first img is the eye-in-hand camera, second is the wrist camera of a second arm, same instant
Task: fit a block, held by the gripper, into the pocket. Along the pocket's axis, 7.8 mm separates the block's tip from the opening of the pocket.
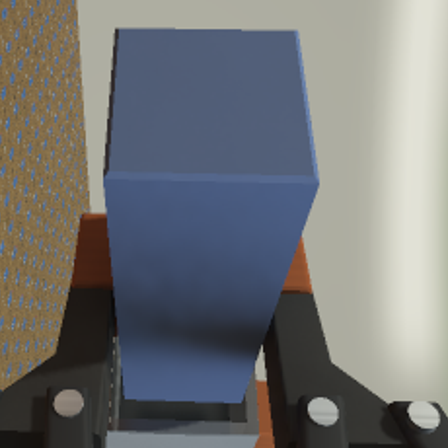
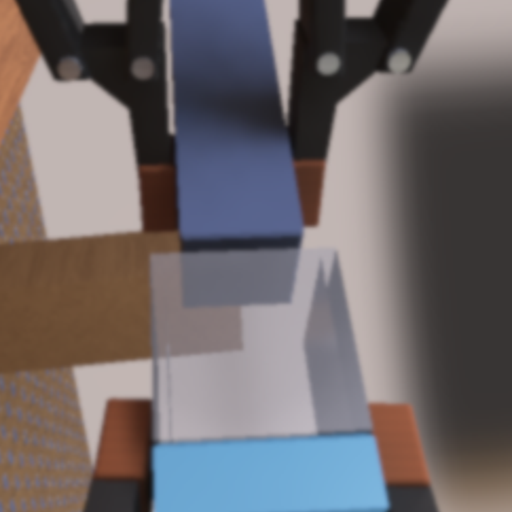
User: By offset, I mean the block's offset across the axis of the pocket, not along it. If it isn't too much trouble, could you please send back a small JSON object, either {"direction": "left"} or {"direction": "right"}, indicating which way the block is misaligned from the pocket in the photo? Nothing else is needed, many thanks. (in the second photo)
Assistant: {"direction": "right"}
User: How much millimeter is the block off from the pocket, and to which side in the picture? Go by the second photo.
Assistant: 0.8 mm to the right
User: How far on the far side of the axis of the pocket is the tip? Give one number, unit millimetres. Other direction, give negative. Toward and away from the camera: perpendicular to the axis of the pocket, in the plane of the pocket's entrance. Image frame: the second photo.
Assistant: -0.9
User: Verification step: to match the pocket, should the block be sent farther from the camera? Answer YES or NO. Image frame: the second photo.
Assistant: YES
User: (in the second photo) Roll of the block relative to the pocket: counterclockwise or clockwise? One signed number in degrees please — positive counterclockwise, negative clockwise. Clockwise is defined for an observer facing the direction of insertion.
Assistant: 0
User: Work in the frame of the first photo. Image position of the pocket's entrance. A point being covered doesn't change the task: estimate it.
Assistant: (178, 353)
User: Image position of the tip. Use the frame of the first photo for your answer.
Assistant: (182, 345)
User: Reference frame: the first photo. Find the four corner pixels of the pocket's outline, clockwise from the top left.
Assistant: (117, 292), (240, 295), (247, 422), (110, 417)
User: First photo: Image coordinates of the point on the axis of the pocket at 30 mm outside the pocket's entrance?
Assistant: (183, 301)
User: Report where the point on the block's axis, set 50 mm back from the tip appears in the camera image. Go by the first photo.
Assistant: (193, 241)
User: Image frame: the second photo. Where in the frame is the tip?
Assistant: (239, 273)
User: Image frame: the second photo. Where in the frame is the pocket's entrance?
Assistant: (239, 305)
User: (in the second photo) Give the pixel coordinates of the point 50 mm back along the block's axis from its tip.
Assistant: (224, 120)
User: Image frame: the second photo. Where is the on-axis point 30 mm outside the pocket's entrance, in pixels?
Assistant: (229, 203)
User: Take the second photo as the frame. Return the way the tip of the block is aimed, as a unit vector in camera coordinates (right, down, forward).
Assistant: [0.06, 0.82, -0.57]
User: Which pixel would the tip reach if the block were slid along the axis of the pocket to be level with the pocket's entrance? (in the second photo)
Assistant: (242, 302)
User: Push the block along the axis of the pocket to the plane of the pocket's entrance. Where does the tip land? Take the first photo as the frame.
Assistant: (181, 357)
